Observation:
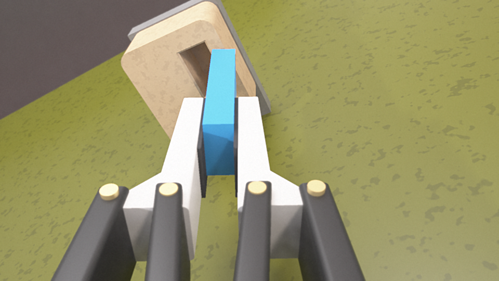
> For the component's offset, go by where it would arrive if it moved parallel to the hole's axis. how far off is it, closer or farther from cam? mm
closer, 3.3 mm
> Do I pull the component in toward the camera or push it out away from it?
Push it out away from the camera, 3.3 mm.
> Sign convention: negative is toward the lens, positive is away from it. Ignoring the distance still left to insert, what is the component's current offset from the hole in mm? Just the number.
-3.3
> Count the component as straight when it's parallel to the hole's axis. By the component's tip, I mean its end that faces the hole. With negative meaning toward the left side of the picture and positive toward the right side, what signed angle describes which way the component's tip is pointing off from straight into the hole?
-2°
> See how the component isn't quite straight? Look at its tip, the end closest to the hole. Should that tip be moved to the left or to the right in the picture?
Right
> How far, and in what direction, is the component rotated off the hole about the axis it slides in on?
24 degrees clockwise
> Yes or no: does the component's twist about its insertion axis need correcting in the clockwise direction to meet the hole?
No
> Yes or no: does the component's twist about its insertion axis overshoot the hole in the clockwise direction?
Yes
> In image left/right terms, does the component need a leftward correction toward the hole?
Yes
